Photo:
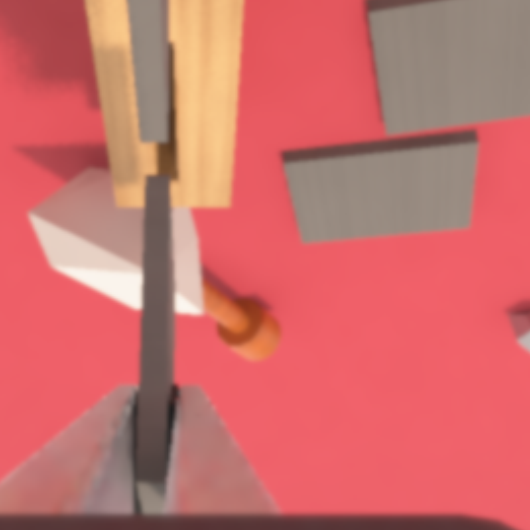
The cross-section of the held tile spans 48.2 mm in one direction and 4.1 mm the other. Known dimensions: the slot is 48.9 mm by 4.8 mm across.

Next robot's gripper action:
It's lined up and straight, so slide it straight in.
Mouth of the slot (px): [164, 121]
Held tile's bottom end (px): [162, 241]
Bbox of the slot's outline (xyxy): [146, 43, 178, 183]
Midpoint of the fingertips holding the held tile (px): [159, 435]
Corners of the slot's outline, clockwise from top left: [146, 44], [173, 43], [178, 183], [156, 183]
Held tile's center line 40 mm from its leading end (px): [158, 454]
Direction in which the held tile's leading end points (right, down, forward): [0.00, -0.88, 0.48]
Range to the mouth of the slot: 19.1 cm
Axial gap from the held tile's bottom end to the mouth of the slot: 26.9 mm
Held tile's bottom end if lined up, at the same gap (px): [162, 240]
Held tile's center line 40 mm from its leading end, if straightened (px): [158, 454]
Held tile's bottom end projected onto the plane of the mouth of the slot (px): [164, 121]
